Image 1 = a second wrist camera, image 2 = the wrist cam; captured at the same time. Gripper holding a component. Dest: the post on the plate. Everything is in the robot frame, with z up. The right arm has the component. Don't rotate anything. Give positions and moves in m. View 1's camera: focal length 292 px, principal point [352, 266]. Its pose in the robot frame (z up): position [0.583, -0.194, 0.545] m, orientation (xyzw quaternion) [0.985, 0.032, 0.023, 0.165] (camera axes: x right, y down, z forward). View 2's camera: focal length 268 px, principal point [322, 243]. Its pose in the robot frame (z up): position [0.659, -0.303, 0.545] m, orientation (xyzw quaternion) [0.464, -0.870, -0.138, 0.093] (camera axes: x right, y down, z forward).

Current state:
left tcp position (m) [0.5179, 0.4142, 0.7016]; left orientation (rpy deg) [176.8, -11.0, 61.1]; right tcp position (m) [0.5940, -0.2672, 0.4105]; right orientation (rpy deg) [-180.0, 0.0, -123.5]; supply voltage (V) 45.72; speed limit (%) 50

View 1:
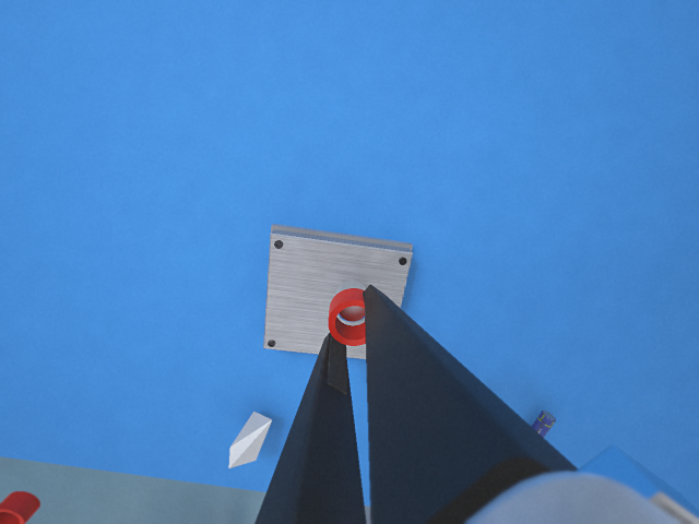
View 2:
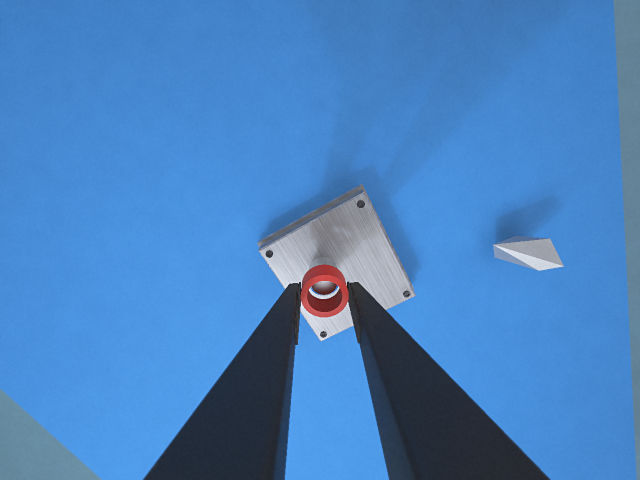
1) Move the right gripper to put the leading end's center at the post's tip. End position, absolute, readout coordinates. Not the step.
[0.5938, -0.2674, 0.4086]
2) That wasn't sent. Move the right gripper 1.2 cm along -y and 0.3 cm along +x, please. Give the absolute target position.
[0.5970, -0.2792, 0.4105]
